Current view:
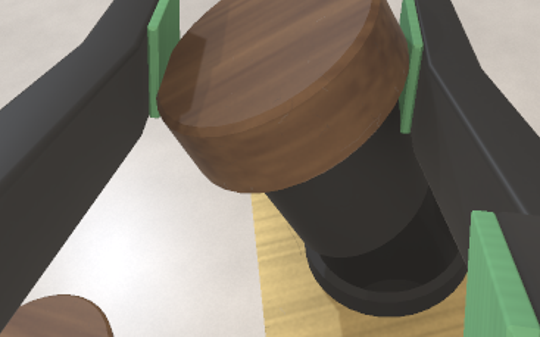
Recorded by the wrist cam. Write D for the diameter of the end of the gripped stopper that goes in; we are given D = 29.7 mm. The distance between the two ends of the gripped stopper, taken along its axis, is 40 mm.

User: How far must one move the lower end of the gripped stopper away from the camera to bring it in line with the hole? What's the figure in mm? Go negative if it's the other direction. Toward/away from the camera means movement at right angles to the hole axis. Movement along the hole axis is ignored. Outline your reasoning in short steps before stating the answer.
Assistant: Lower end at (360, 187), hole at (387, 221)
Gap along the axis ≈ 13.7 mm
Pushed straight in, it lands at (365, 237)
Its miss has a component of 14.4 px toward the camera
Scale that way ≈ 4.3 px/mm
Offset = 14.4 / 4.3 = 3.3 mm
=> 3.3
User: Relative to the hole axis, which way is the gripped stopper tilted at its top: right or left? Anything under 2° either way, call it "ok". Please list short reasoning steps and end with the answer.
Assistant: Lower end at (360, 187)
30 mm back along its center line: (289, 74)
If it were straight, that would be at (348, 61)
The difference has a component of 59.4 px left
At about 5.8 px/mm, that's 59.4 / 5.8 = 10.2 mm
Its top leans asin(10.2 / 30) = 20° that way, so its lower end points right
=> Left
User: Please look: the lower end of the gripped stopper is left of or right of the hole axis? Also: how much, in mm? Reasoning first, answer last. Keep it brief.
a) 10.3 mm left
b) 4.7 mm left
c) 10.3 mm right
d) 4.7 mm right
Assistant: Lower end at (360, 187), hole at (387, 221)
Gap along the axis ≈ 13.7 mm
Pushed straight in, it lands at (365, 237)
Its miss has a component of 23.5 px left
Scale that way ≈ 4.99 px/mm
Offset = 23.5 / 4.99 = 4.7 mm
=> b
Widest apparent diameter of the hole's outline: 151 px
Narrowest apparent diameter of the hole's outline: 129 px
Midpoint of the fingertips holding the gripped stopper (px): (289, 24)
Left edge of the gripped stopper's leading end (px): (294, 211)
